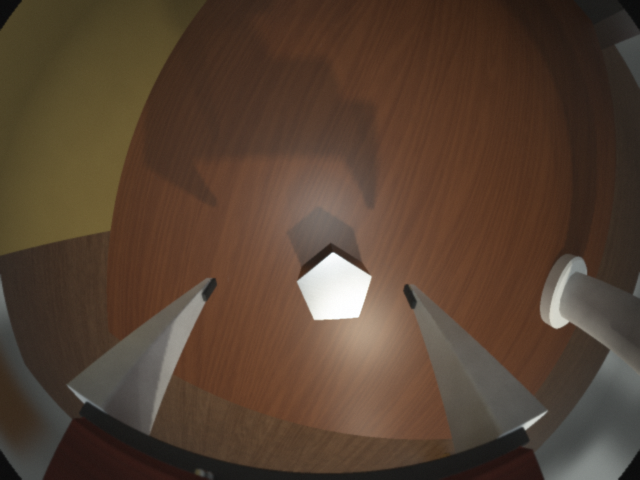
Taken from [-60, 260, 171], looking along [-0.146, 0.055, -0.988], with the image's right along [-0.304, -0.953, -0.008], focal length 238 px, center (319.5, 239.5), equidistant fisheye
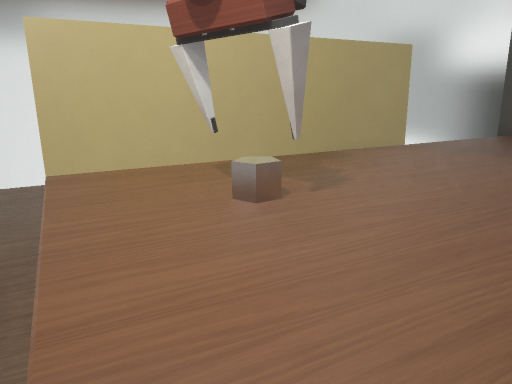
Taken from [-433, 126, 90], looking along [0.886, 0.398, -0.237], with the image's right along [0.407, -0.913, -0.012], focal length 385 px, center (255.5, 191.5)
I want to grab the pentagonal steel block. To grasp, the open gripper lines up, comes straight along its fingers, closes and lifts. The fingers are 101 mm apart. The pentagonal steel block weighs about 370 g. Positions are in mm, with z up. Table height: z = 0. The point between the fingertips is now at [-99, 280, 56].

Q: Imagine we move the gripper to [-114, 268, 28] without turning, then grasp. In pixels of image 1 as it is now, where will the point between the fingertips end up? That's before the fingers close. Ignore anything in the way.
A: [335, 287]

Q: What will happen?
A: It's held firmly, and lifts cleanly.
